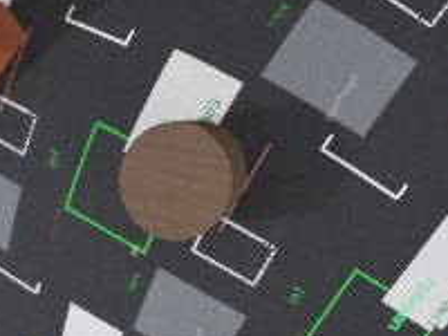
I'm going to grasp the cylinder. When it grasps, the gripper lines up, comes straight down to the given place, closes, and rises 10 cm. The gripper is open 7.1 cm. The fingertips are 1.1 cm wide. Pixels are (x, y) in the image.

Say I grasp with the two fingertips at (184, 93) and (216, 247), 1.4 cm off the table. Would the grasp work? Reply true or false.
true
